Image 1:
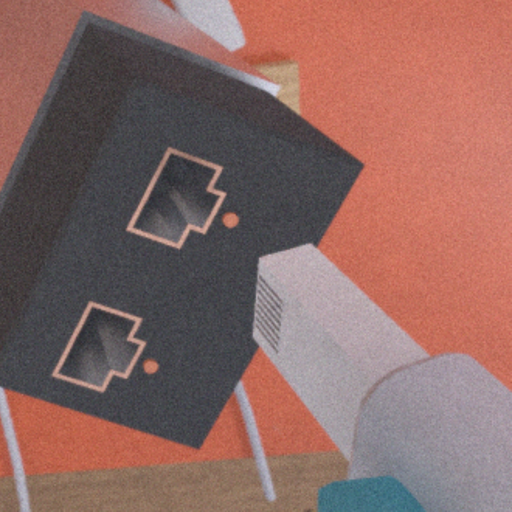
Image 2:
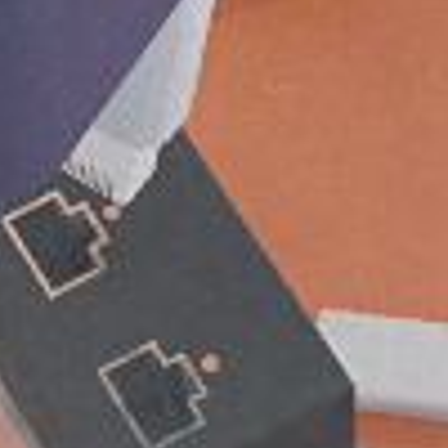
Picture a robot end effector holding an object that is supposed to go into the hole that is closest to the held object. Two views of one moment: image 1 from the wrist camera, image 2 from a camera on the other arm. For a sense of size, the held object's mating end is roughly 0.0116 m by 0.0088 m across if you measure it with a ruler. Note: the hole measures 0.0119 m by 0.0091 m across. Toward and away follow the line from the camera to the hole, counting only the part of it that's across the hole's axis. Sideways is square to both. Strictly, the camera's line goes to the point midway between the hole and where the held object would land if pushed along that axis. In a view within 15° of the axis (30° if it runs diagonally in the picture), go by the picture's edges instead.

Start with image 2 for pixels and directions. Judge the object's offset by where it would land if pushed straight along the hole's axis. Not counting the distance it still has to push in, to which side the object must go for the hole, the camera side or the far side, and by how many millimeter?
To the camera side, 2.5 mm.

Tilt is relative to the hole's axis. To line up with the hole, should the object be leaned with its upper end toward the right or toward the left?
Its upper end should be leaned toward the left.

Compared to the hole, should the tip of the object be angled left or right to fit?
Right.

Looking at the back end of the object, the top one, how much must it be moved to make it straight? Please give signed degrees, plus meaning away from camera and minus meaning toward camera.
-3°

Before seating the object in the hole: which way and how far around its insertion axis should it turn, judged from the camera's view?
clockwise 28°

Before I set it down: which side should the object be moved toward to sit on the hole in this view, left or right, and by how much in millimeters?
Left, 7.4 millimeters

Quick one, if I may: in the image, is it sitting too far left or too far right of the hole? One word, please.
right
